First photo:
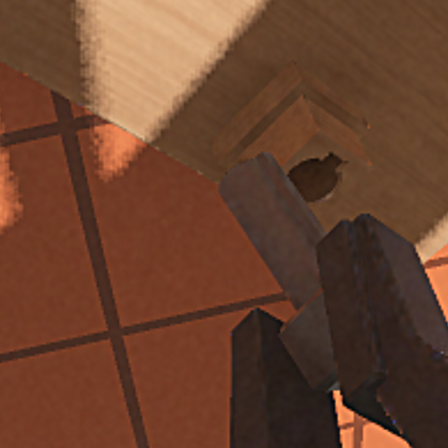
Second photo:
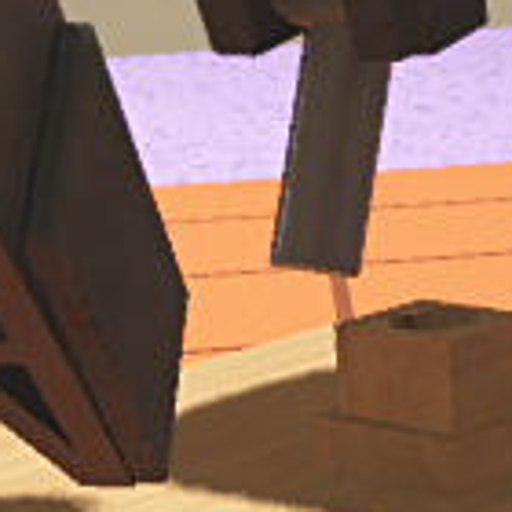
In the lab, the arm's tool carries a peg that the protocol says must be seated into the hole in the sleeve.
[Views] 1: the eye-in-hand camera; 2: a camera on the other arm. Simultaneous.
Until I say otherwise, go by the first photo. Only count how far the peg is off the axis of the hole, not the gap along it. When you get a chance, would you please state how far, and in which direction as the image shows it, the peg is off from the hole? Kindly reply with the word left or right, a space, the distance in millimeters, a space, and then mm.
left 9 mm
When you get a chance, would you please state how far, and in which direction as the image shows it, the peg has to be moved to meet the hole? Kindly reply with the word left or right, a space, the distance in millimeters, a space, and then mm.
right 9 mm
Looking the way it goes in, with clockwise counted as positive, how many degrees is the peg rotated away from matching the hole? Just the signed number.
-5
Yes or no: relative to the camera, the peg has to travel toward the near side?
No
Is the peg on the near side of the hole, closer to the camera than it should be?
Yes
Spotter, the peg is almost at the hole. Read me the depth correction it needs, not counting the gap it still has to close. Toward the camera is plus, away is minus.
-14 mm
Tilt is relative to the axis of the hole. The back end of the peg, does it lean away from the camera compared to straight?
Yes
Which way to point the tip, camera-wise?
Away from the camera.
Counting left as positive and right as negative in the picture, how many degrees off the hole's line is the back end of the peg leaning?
-11°
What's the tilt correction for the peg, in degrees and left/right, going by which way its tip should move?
11° right
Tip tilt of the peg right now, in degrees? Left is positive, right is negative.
+11°
